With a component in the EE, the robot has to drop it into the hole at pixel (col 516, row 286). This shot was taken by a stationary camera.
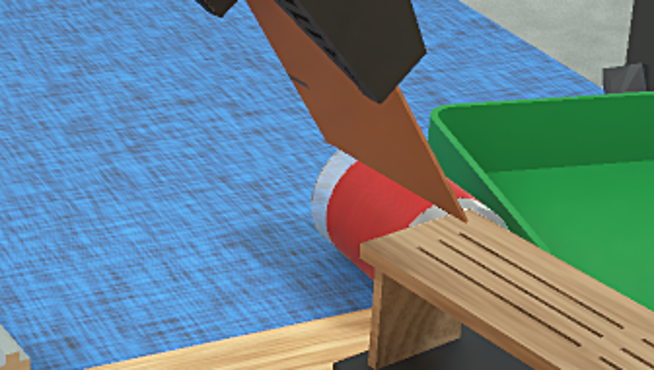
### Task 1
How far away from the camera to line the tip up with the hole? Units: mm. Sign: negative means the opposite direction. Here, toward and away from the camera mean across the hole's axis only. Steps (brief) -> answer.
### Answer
Tip at [394, 180], hole at [516, 286]
Gap along the axis ≈ 13.7 mm
Pushed straight in, it lands at [390, 230]
Its miss has a component of 43.1 px away from the camera
Scale that way ≈ 1.94 px/mm
Offset = 43.1 / 1.94 = 22.2 mm
Answer: -22.2

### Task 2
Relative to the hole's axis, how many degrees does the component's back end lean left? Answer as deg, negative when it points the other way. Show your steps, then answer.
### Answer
Tip at [394, 180]
30 mm back along its center line: [348, 96]
If it were straight, that would be at [403, 66]
The difference has a component of 49.8 px left
At about 4.25 px/mm, that's 49.8 / 4.25 = 11.7 mm
Its back end leans asin(11.7 / 30) = 23° that way, so its tip points right
Answer: 23

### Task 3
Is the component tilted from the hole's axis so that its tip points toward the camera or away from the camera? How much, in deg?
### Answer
away, 23 deg

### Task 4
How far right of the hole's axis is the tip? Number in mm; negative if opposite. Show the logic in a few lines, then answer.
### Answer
Tip at [394, 180], hole at [516, 286]
Gap along the axis ≈ 13.7 mm
Pushed straight in, it lands at [390, 230]
Its miss has a component of 130.6 px left
Scale that way ≈ 4.18 px/mm
Offset = 130.6 / 4.18 = 31.2 mm
Answer: -31.2

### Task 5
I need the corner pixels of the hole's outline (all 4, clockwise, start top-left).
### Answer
[439, 242], [443, 241], [600, 334], [596, 335]

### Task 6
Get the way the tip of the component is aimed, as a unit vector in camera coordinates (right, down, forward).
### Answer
[0.39, 0.68, 0.62]
